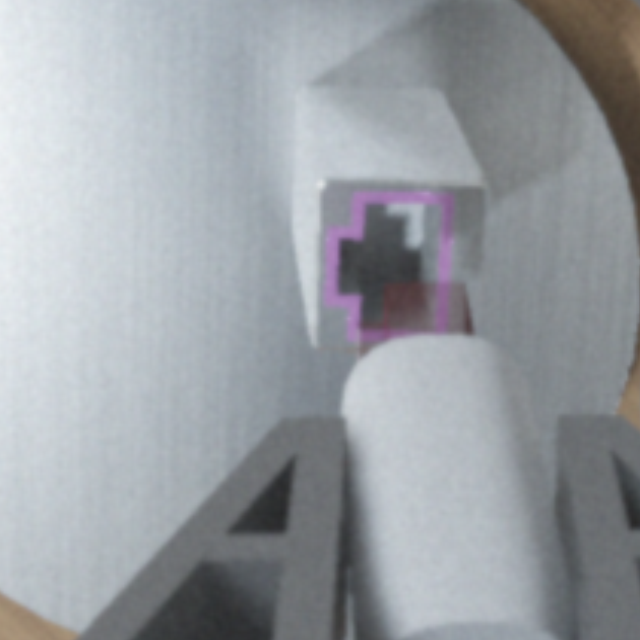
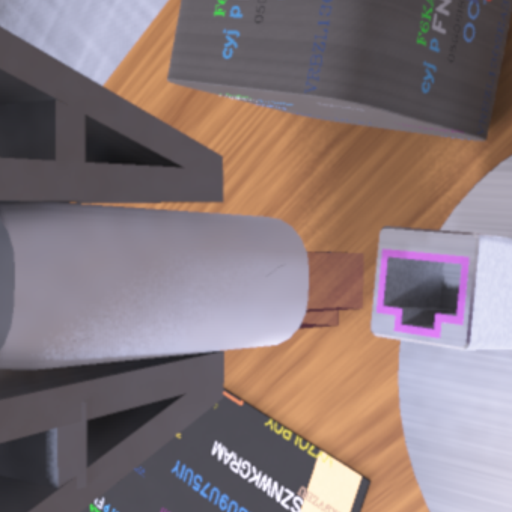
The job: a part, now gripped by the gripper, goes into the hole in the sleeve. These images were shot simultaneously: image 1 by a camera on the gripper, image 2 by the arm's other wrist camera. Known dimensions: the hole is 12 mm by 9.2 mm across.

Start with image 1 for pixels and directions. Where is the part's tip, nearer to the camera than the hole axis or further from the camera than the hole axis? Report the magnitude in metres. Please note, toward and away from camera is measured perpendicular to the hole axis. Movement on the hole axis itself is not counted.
0.0000 m
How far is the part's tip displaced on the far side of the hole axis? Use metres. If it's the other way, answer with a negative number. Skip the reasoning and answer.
0.0000
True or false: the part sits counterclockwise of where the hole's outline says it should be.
True.
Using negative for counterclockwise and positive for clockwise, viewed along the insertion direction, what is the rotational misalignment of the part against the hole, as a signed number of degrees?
-4°
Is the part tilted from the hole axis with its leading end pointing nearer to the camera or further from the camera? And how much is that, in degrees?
Nearer, 5°
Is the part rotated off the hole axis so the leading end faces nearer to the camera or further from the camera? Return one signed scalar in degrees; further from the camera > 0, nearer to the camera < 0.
-5
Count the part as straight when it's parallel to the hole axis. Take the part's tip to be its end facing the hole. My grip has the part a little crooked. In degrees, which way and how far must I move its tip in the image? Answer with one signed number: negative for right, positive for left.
4°
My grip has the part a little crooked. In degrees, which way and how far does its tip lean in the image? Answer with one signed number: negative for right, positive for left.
-4°
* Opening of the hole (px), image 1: [400, 268]
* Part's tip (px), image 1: [424, 346]
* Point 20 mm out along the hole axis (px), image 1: [422, 339]
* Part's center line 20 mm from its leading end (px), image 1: [439, 459]
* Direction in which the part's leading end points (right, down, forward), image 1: [-0.04, -0.48, 0.88]
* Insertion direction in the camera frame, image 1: [-0.08, -0.38, 0.92]
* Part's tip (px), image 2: [323, 279]
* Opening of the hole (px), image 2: [421, 285]
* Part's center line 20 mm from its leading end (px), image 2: [221, 280]
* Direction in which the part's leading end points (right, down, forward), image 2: [0.59, 0.05, 0.81]
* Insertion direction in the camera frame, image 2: [0.66, 0.09, 0.74]
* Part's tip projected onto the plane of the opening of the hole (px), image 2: [421, 285]
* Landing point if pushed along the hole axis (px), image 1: [400, 268]
